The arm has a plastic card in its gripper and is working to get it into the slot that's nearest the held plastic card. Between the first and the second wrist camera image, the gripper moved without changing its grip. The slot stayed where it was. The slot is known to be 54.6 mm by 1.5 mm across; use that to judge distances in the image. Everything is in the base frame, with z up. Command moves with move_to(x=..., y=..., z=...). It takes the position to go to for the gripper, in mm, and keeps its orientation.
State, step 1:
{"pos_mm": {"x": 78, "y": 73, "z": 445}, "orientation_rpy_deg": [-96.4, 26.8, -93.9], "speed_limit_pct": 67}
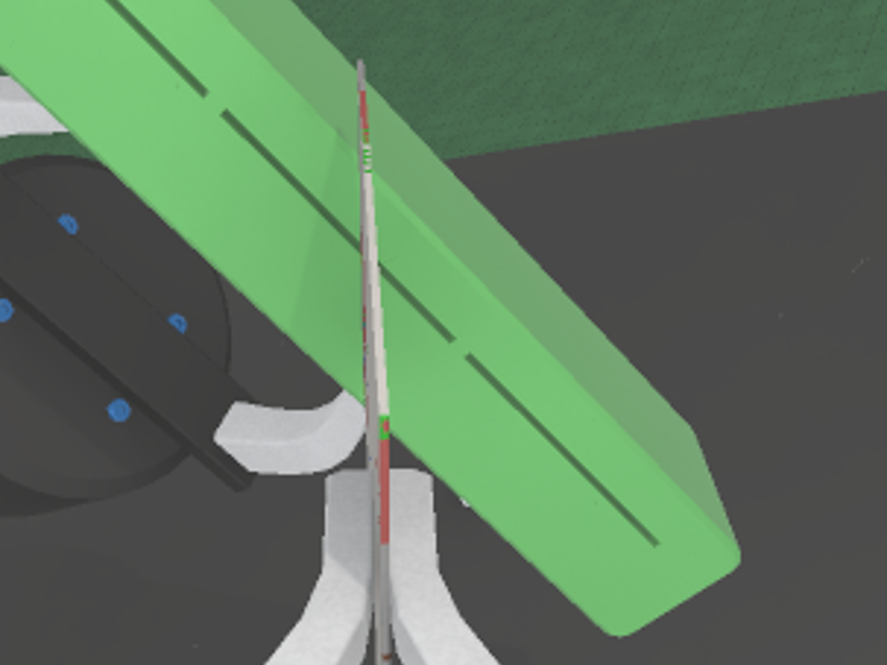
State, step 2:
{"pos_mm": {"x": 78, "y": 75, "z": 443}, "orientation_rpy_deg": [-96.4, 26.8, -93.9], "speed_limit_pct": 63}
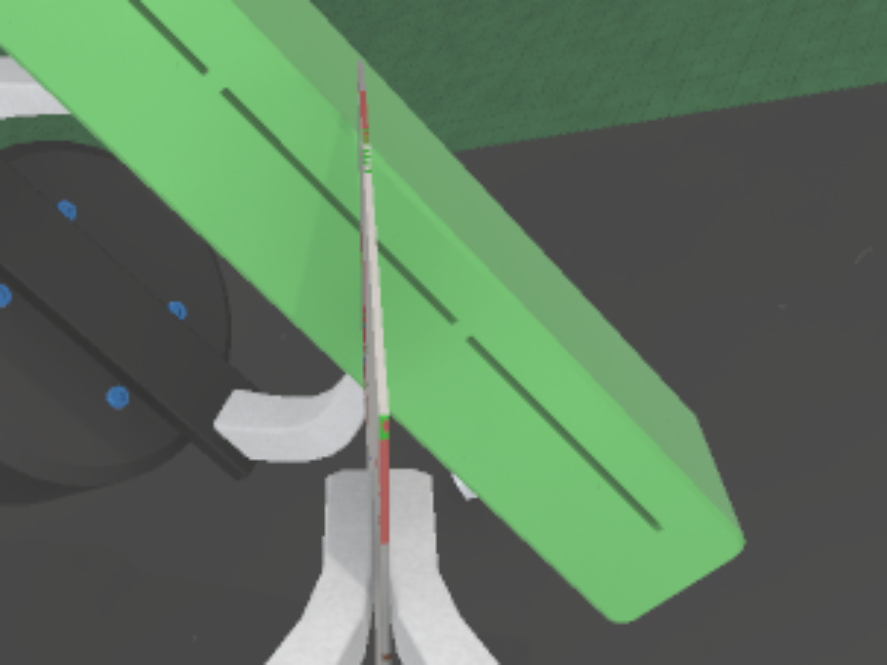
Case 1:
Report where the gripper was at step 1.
{"x": 78, "y": 73, "z": 445}

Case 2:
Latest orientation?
[-96.4, 26.8, -93.9]

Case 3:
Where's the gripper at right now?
{"x": 78, "y": 75, "z": 443}

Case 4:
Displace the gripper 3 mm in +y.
move_to(x=78, y=78, z=443)
